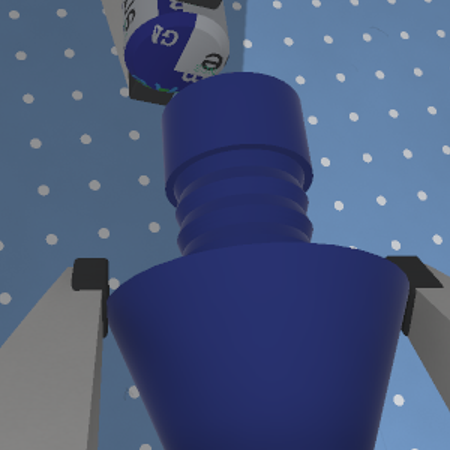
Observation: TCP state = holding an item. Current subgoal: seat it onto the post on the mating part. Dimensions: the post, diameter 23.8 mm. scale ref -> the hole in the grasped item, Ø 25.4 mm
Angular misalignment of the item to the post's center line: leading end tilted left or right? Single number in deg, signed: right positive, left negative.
1

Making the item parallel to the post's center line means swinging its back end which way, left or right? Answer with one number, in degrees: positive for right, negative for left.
1

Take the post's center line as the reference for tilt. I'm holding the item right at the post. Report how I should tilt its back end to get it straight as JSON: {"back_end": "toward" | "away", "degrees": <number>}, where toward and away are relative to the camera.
{"back_end": "toward", "degrees": 5}

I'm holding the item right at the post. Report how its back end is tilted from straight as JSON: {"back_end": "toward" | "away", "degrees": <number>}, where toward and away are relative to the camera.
{"back_end": "away", "degrees": 5}

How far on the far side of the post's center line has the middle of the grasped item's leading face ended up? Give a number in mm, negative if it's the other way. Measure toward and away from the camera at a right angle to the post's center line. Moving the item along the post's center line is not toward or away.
9.9

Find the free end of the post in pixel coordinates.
[177, 60]

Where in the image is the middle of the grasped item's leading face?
[230, 117]

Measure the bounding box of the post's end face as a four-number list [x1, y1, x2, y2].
[133, 26, 221, 92]

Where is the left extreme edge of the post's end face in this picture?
[134, 67]

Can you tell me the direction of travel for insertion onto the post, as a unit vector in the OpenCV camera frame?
[-0.02, -0.84, 0.54]

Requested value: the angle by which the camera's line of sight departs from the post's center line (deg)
44

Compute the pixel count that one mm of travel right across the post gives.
4.5

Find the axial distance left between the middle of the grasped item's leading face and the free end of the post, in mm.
9.8

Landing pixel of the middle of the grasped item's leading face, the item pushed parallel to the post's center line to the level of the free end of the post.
[226, 85]
